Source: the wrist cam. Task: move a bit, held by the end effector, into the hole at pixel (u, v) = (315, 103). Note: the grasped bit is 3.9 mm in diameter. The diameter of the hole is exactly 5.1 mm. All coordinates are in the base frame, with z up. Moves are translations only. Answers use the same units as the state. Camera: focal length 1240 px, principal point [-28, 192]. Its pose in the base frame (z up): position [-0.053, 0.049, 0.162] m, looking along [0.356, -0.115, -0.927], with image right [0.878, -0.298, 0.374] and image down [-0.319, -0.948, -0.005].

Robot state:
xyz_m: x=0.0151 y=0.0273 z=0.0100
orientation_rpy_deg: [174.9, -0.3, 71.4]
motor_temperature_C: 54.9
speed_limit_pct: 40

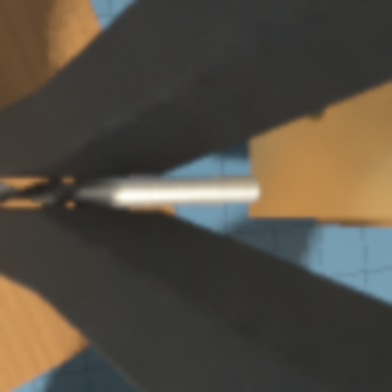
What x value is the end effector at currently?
0.0151 m
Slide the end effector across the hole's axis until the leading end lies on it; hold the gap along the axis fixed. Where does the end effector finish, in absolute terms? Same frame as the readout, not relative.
x=0.0192 y=0.0389 z=0.0101
